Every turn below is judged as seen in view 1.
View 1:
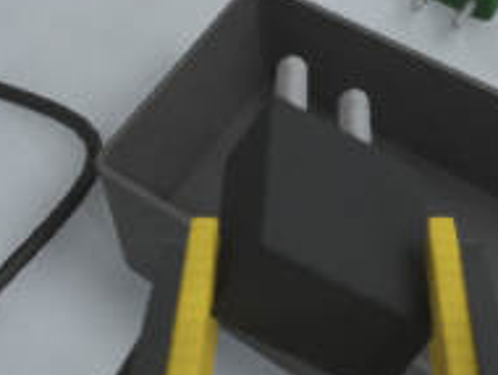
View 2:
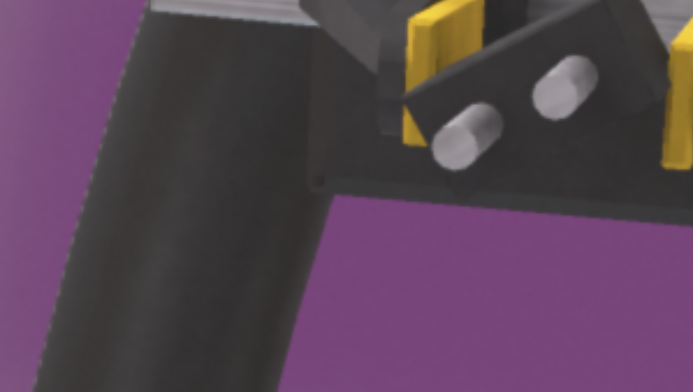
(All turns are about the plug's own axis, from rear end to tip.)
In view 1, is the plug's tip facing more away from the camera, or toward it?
Away
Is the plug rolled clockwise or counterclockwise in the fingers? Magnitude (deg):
32 degrees clockwise
